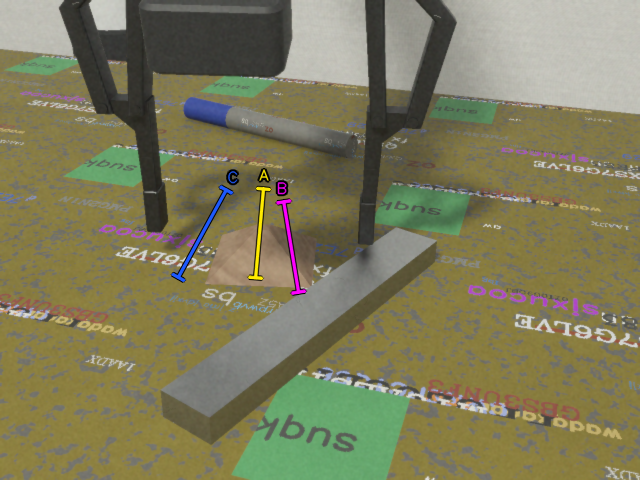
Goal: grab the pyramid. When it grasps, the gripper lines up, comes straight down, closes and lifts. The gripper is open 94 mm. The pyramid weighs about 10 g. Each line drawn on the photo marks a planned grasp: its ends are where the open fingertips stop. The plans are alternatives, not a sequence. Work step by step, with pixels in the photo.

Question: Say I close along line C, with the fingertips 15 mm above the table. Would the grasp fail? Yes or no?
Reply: Open fingertips: (178, 277) and (226, 189)
Way in: clear.
Between the pads: nothing. They close 13 mm short of it.
Answer: Yes

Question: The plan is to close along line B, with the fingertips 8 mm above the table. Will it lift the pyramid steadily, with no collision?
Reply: Open fingertips: (283, 201) and (298, 292)
Way in: a finger hits the steel bar at (313, 293).
Answer: No.
